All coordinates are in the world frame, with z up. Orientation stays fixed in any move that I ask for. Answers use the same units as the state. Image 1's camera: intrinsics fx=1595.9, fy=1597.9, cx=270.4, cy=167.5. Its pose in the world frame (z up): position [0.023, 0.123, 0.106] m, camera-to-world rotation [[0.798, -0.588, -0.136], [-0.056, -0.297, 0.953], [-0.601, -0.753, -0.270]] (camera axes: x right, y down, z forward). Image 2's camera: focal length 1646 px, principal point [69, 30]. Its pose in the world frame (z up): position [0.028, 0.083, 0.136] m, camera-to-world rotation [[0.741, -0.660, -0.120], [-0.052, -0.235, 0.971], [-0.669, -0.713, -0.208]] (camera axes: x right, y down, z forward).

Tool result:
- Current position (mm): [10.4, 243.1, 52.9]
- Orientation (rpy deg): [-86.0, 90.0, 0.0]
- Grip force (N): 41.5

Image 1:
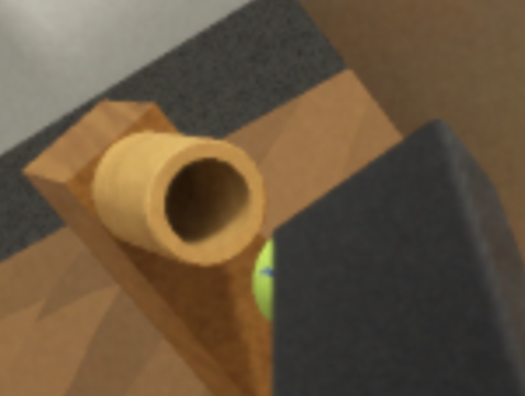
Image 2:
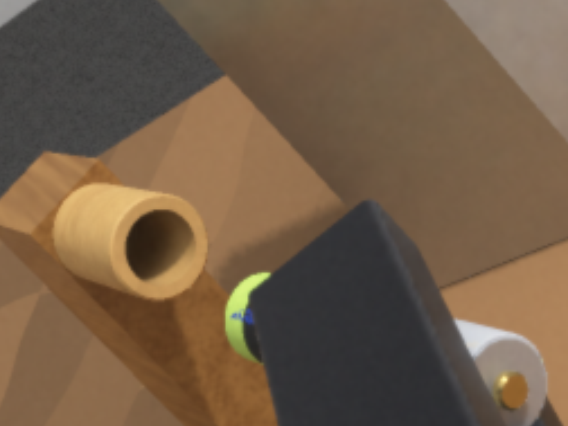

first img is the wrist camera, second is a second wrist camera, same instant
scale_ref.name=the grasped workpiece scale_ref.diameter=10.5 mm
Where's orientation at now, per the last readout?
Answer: [-86.0, 90.0, 0.0]

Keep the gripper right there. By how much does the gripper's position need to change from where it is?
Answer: [0.0, 0.0, 0.0]

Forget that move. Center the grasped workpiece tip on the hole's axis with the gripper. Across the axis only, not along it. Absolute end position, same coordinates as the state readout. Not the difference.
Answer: [15.8, 245.3, 52.9]
